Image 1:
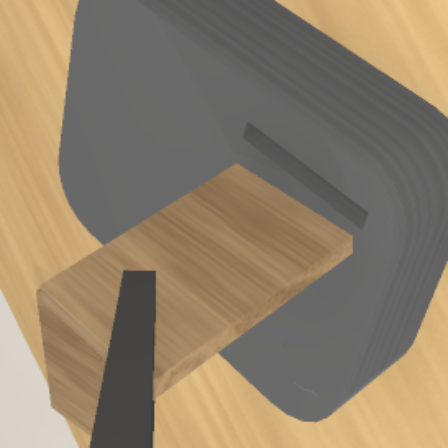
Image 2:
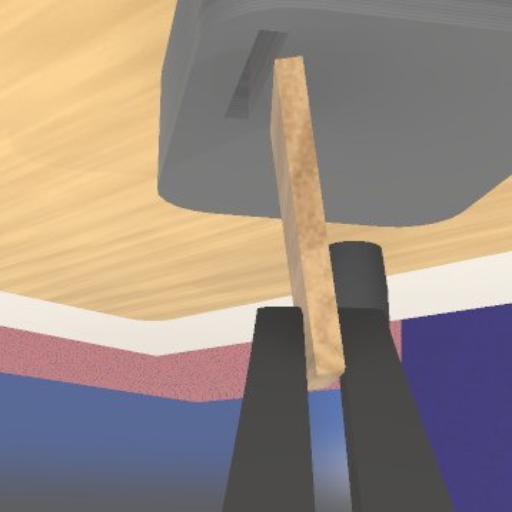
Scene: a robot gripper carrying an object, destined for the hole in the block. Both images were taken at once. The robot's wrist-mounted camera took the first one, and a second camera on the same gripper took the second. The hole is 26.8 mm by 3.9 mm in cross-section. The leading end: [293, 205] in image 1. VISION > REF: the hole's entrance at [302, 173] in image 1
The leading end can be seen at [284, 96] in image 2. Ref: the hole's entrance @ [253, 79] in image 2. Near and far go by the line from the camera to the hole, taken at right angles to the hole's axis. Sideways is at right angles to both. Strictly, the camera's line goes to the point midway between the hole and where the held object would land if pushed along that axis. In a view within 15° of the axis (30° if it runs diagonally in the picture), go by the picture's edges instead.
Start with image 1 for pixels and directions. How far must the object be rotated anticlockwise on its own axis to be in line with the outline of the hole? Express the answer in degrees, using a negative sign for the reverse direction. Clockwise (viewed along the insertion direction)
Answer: -11
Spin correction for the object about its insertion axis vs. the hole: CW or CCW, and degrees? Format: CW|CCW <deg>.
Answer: CW 11
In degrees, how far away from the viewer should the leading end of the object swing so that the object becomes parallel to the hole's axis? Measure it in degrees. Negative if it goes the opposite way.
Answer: 9
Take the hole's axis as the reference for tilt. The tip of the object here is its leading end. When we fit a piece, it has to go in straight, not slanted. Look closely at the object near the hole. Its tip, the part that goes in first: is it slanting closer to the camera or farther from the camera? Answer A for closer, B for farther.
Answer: A
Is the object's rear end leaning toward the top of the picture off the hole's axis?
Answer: No
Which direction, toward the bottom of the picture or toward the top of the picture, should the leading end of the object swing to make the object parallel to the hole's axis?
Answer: Down
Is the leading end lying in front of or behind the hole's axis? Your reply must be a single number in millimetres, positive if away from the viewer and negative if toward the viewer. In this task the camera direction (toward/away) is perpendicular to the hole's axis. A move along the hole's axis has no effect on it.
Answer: 3
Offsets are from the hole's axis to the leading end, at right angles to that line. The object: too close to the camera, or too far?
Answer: Too far
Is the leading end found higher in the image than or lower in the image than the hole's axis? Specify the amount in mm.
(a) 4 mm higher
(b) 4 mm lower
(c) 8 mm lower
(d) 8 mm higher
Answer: b
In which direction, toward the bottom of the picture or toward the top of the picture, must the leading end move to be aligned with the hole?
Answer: Up
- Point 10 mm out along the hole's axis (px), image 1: [261, 197]
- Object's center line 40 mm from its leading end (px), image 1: [95, 338]
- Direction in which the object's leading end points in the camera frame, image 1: [0.75, -0.40, 0.52]
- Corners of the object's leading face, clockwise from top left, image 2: [274, 58], [302, 54], [292, 127], [269, 130]
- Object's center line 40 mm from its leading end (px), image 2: [322, 377]
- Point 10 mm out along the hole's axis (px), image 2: [252, 146]
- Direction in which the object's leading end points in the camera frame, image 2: [-0.13, -0.99, 0.08]
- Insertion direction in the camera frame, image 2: [0.02, -0.99, 0.15]
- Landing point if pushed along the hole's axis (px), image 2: [284, 76]
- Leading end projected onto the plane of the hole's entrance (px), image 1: [304, 198]
